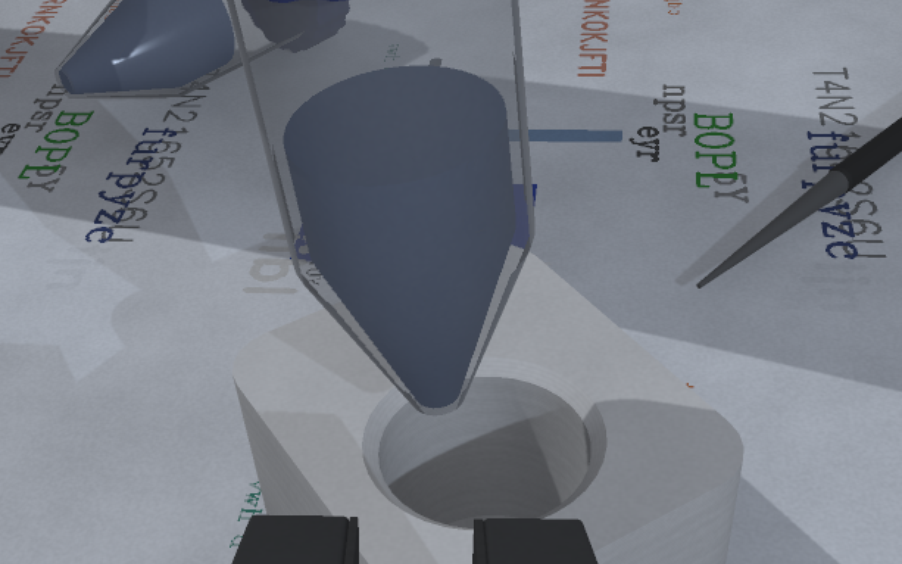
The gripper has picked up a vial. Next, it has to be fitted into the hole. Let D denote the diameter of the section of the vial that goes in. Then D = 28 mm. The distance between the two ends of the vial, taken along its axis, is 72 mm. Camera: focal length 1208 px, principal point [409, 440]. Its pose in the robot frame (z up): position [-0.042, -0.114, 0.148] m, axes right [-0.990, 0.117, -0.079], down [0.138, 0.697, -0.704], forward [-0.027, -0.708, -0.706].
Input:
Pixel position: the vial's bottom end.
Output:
[438, 396]
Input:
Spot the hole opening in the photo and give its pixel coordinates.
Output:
[483, 437]
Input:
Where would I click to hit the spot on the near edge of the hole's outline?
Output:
[490, 518]
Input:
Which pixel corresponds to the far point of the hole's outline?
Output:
[477, 366]
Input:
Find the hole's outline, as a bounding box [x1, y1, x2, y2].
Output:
[377, 366, 591, 518]
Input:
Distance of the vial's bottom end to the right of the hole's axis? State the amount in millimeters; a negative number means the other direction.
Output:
-6
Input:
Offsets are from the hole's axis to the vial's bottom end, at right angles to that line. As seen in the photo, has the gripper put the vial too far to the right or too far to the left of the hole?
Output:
It has put it too far to the left.
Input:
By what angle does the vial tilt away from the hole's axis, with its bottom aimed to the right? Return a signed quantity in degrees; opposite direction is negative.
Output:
+3
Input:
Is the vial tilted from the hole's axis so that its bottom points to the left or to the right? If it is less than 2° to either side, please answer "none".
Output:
right
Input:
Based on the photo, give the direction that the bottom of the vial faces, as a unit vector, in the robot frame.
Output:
[-0.05, 0.01, -1.00]
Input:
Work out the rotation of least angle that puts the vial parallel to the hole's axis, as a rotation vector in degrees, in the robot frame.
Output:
[0, -3, 0]
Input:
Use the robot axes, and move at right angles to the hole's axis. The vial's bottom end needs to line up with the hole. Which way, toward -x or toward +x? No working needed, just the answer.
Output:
-x
